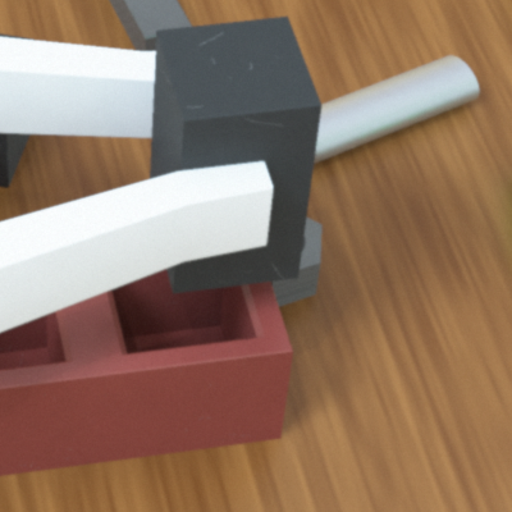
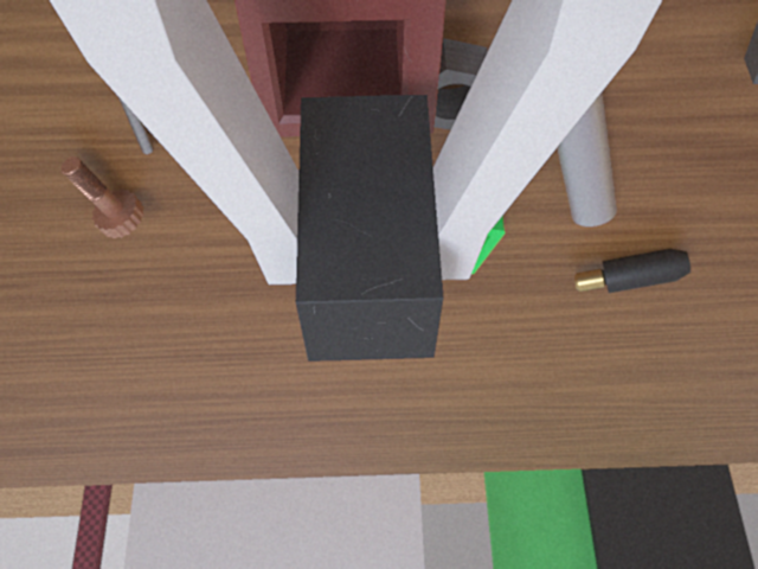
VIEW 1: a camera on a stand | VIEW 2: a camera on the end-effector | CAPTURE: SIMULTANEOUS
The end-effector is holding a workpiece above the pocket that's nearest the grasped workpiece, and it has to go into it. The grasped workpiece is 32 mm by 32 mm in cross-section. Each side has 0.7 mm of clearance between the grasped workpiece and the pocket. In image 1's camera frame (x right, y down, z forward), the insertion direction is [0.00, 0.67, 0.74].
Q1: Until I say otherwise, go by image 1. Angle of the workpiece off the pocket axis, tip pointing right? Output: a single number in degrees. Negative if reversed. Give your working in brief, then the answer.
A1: Tip at [221, 241]
50 mm back along its center line: [234, 94]
If it were straight, that would be at [234, 94]
The difference has a component of 0.0 px left
At about 4.27 px/mm, that's 0.0 / 4.27 = 0.0 mm
Its tail end leans asin(0.0 / 50) = 0° that way
Answer: 0
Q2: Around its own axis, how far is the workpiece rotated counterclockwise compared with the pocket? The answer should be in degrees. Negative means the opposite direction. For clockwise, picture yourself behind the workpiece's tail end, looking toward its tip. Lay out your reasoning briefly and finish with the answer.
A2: Across its tip, its midline runs from [160, 248] to [282, 233]
Matched to the pocket, that would run from [160, 248] to [282, 233]
So it's rolled about 0°
Answer: 0
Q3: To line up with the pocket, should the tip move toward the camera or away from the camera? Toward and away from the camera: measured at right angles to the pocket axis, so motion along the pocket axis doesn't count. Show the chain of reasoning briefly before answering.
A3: Image 1: tip at [221, 241], pocket at [179, 292]
Image 2: tip at [365, 136], pocket at [339, 75]
Let g be the gap along the axis, d the offset away from image 1's camera, and s the offset to the right in image 1
s ≈ 9.9 mm
In image 1 it looks 13.9 mm out along the axis: 0.67 g + 0.74 d - 0.01 s = 13.9
In image 2 it looks 6.8 mm across the axis (right is positive): 0.97 d - 0.22 s = 6.8
Solving: g = 10.7 mm, d = 9.3 mm
Answer: toward
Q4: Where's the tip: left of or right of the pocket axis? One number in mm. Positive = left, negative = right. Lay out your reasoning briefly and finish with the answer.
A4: Tip at [221, 241], pocket at [179, 292]
Gap along the axis ≈ 10.8 mm
Pushed straight in, it lands at [219, 269]
Its miss has a component of 38.3 px right
Scale that way ≈ 3.87 px/mm
Offset = 38.3 / 3.87 = 9.9 mm
Answer: -9.9
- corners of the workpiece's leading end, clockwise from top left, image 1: [148, 204], [268, 190], [298, 279], [173, 294]
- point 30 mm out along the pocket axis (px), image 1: [184, 211]
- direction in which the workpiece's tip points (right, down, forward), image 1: [0.00, 0.67, 0.74]
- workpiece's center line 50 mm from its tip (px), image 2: [369, 299]
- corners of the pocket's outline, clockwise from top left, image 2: [268, 27], [404, 24], [401, 117], [283, 119]
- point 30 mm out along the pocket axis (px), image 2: [340, 166]
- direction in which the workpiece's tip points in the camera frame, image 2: [-0.03, -0.87, 0.49]
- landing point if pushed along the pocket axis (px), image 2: [364, 106]
